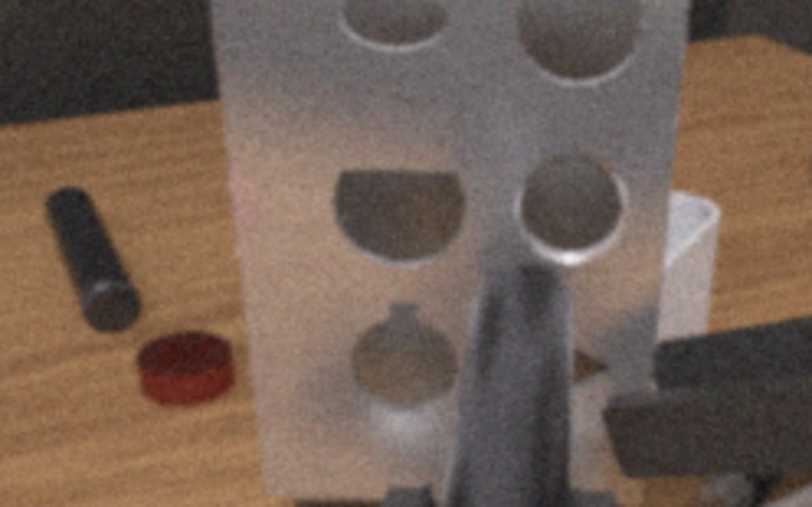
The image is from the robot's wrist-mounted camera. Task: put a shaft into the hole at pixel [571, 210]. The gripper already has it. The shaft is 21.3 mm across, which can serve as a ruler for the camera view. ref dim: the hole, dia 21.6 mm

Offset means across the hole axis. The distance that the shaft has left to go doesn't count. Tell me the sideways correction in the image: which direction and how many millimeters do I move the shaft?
Right, 11 mm
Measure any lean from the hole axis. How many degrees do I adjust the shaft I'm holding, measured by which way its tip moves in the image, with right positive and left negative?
-3°
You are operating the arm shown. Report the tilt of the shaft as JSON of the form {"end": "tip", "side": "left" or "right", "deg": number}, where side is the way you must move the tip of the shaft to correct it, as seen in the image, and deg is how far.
{"end": "tip", "side": "left", "deg": 3}
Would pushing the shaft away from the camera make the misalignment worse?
Yes
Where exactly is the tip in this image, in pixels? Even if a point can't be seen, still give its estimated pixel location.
(523, 303)
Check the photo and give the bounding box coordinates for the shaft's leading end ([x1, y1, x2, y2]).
[484, 267, 563, 338]
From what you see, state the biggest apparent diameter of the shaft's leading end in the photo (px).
80 px
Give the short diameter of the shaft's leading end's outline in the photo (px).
70 px
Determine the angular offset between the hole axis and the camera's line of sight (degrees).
23 deg
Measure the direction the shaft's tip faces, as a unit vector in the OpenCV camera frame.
[0.06, -0.55, 0.83]
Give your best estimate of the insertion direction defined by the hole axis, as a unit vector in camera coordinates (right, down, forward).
[0.01, -0.53, 0.85]
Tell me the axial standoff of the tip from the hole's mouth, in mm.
7 mm
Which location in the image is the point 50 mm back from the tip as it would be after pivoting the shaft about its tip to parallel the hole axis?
(525, 429)
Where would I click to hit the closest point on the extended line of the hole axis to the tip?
(572, 223)
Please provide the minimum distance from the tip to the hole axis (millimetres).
21 mm
